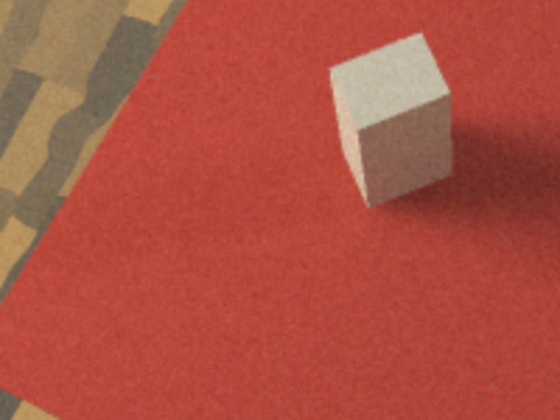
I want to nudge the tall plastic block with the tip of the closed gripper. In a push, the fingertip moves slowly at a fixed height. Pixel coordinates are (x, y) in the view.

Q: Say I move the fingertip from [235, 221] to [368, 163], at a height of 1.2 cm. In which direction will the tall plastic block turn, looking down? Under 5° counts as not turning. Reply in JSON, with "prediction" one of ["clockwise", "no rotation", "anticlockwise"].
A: {"prediction": "no rotation"}
